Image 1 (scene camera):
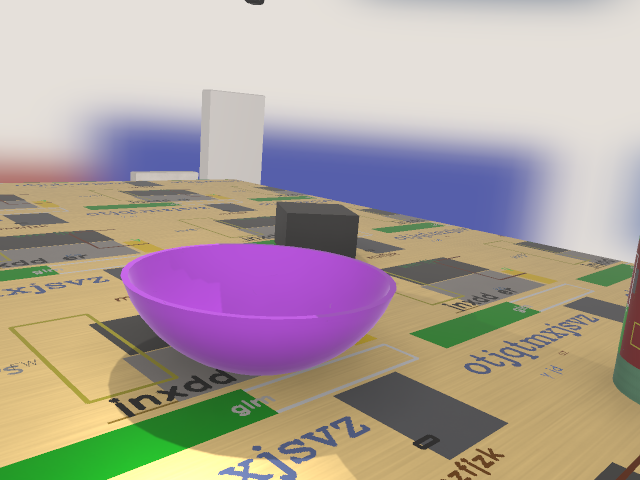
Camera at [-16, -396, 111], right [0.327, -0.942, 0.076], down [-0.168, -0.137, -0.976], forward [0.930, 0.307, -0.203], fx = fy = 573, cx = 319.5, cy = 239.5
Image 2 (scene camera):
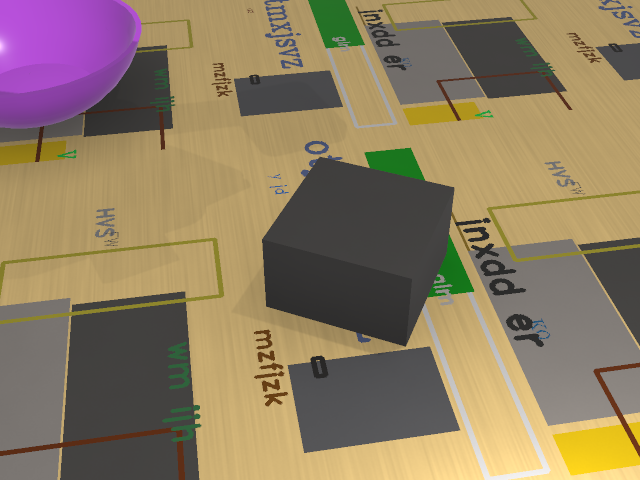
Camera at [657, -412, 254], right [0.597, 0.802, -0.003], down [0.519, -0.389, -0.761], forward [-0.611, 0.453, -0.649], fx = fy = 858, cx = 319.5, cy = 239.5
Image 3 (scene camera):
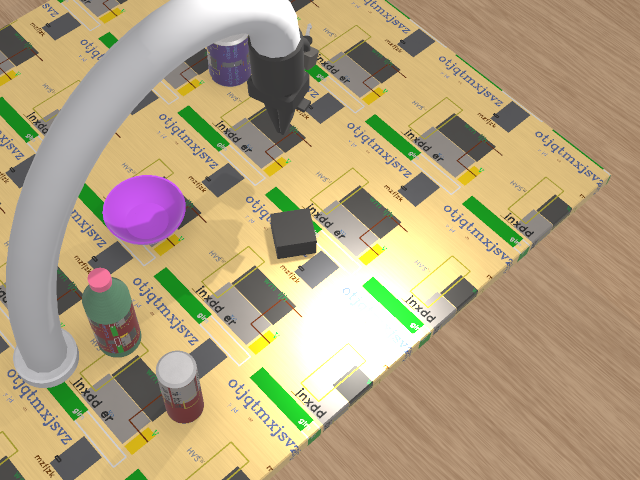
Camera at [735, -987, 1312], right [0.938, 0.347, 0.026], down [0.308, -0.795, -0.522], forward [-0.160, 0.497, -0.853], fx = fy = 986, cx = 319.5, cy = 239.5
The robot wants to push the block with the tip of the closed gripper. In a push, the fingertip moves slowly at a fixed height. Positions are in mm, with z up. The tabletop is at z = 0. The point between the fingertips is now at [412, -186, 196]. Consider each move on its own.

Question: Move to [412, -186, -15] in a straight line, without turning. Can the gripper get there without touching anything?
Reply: No

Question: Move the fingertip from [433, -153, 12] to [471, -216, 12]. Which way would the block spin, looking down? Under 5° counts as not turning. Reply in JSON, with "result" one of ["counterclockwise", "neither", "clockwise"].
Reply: {"result": "clockwise"}

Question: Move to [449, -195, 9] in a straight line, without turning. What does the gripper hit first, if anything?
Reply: The block

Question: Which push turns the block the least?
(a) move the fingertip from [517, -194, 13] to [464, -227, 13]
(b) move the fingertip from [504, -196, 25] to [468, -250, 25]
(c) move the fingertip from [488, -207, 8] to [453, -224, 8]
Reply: (a)

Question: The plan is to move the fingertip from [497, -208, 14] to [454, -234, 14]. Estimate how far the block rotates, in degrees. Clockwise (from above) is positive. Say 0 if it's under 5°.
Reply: 0

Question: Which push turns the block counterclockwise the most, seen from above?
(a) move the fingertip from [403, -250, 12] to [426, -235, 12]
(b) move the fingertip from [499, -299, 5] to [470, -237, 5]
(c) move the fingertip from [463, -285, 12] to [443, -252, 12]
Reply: (b)

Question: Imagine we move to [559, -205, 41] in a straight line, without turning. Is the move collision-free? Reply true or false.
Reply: true

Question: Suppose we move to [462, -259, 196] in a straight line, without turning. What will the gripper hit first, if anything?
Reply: Nothing

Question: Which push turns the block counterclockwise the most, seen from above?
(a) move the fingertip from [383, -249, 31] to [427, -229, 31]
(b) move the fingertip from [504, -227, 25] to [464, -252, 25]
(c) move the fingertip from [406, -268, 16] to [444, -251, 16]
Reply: (c)
